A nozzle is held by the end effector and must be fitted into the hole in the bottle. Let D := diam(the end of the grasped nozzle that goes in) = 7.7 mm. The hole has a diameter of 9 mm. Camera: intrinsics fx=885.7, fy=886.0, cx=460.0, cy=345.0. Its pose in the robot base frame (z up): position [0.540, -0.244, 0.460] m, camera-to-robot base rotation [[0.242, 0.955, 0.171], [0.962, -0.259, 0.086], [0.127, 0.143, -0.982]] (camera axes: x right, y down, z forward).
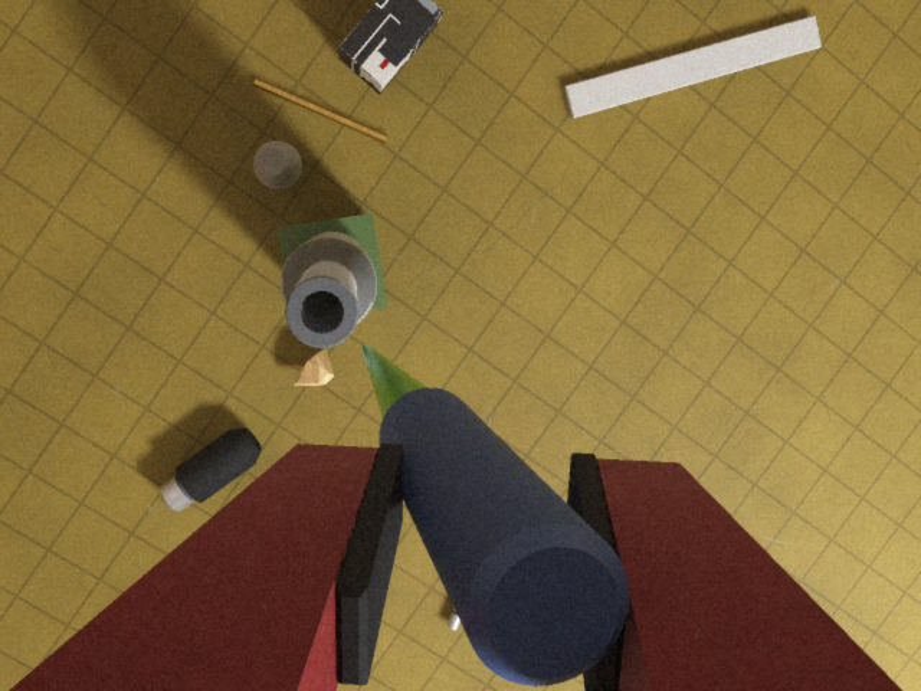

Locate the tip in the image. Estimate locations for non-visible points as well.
[366, 349]

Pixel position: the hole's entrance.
[322, 312]

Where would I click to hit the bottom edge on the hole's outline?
[322, 333]

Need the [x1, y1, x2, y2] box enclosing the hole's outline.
[300, 290, 343, 333]

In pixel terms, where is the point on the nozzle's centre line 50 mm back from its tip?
[418, 422]

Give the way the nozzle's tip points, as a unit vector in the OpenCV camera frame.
[-0.21, -0.15, 0.97]

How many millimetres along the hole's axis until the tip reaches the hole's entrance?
Unclear when looking along the axis: probably 29 to 49 mm. A look from the side would settle it.

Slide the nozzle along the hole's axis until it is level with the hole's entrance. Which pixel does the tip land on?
[361, 318]

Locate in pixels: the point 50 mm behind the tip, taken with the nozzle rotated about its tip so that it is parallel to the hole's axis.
[377, 419]

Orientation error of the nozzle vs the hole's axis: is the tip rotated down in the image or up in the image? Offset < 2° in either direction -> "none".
none

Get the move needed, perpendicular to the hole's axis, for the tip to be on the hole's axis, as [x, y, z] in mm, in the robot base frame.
[-3.4, -7.7, 0.0]

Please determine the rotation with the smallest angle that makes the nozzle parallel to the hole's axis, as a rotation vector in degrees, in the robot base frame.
[5, -2, 0]

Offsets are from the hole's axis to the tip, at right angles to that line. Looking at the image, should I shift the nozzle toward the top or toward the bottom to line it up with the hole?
Shift it toward the top of the image.

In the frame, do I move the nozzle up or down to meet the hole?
up

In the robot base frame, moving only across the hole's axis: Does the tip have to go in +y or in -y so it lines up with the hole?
-y

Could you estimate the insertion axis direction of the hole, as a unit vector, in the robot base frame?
[0.00, 0.00, -1.00]

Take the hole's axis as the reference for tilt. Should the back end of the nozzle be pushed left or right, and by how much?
Left, 5°

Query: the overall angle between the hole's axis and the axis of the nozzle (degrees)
5°
